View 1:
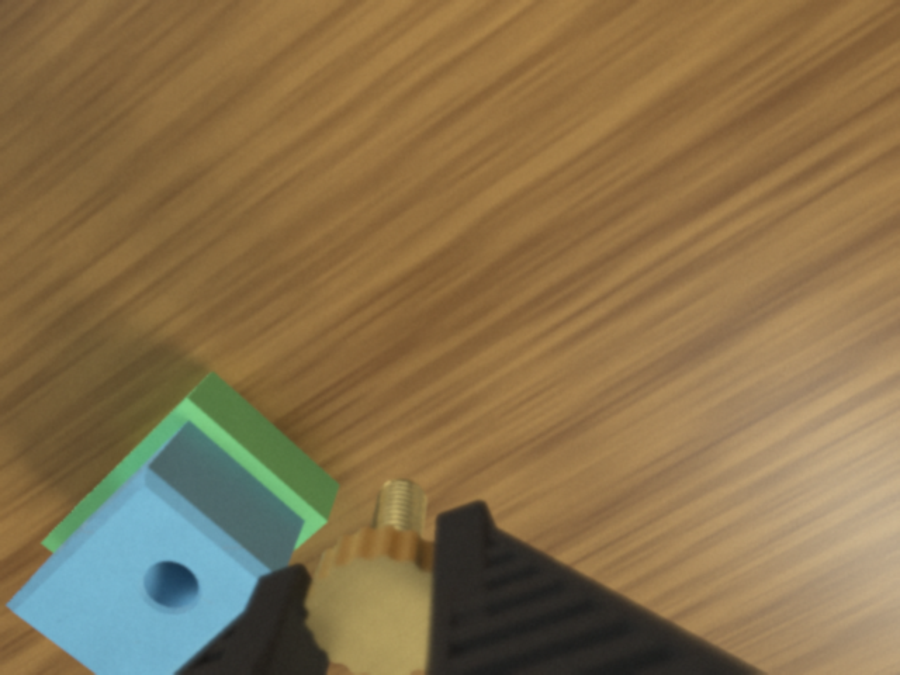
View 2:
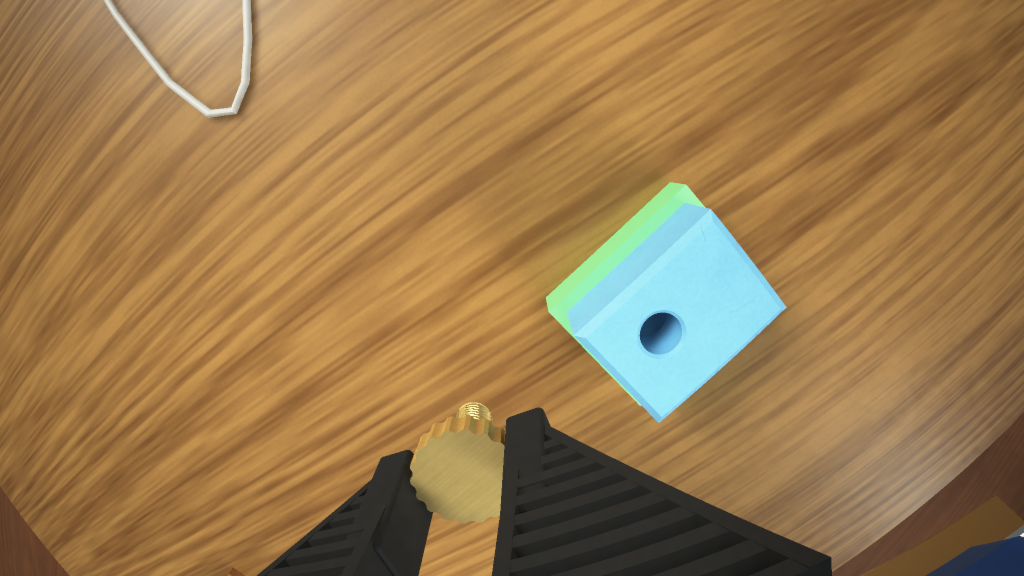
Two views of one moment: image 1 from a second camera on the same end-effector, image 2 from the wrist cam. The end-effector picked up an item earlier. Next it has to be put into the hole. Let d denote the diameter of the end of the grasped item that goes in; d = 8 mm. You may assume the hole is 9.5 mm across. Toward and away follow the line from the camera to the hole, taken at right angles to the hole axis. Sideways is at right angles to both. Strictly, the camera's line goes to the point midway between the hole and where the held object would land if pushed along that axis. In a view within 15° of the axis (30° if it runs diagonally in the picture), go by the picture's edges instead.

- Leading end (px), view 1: (402, 498)
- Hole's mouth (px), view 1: (169, 587)
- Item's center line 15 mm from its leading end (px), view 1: (391, 559)
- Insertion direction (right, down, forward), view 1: [0.02, -0.31, 0.95]
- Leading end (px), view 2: (474, 417)
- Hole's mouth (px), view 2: (661, 334)
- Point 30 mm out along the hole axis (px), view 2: (706, 391)
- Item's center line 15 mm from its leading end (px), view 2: (469, 448)
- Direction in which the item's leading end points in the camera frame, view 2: [-0.01, -0.17, 0.98]
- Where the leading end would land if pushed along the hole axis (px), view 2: (474, 415)
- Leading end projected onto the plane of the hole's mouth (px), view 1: (403, 494)

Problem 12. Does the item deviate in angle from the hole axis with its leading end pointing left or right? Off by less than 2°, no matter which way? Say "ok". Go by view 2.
ok

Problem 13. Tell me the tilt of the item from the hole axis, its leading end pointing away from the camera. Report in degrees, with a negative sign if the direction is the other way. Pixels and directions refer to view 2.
3

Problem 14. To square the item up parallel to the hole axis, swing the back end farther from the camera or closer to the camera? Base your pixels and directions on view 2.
Farther

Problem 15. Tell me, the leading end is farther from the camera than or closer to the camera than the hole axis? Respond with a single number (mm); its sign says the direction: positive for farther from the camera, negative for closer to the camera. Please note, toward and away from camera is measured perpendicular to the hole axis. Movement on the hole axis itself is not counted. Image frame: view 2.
9

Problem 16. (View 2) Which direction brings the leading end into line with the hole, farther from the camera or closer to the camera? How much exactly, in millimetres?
9 mm closer
